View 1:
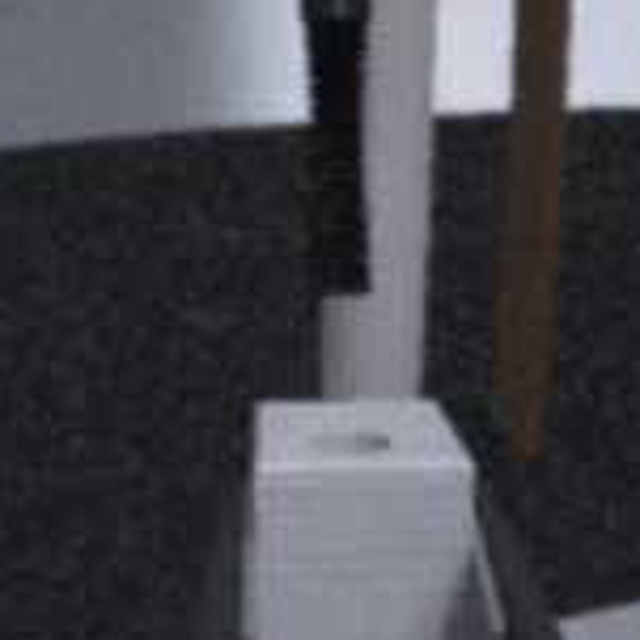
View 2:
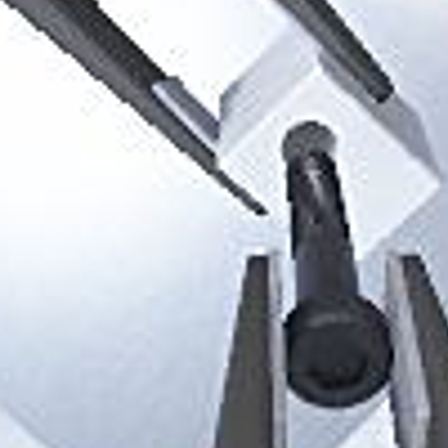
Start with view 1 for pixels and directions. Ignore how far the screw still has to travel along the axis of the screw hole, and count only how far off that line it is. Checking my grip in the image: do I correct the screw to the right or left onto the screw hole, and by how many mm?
Right, 1.5 mm
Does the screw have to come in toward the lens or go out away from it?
out
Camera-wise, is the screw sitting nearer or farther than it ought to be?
nearer
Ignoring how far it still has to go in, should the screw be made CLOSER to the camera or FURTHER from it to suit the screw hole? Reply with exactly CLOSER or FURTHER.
FURTHER
